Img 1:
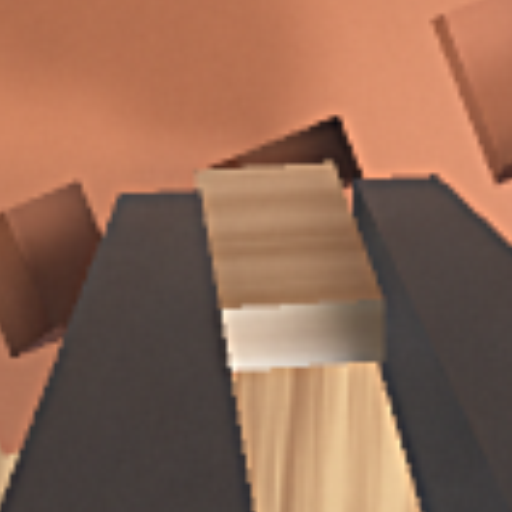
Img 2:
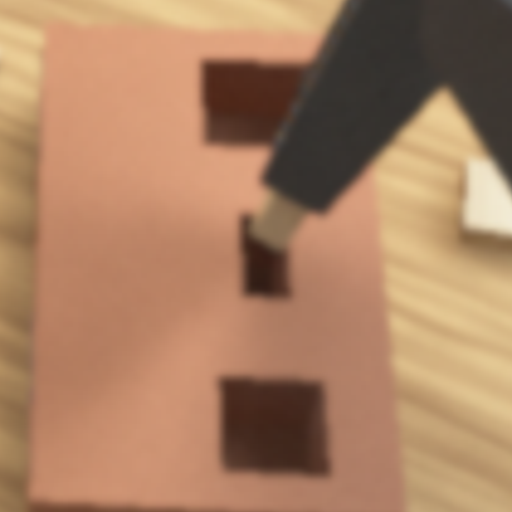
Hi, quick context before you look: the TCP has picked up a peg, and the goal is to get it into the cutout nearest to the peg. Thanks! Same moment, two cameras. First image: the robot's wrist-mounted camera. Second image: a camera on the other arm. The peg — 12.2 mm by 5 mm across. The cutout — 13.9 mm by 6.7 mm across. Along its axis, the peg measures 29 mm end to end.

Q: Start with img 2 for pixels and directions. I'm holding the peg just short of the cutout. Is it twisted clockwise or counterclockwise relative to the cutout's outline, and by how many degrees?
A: Clockwise, 22 degrees.
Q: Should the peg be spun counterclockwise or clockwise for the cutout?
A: Counterclockwise
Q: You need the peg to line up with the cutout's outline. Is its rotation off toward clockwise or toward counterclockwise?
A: It's off toward clockwise.
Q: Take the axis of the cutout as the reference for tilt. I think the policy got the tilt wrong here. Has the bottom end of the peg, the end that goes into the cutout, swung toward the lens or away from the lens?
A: toward
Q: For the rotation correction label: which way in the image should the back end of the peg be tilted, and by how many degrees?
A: Left, 15°
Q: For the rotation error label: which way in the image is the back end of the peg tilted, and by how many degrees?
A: Right, 15°
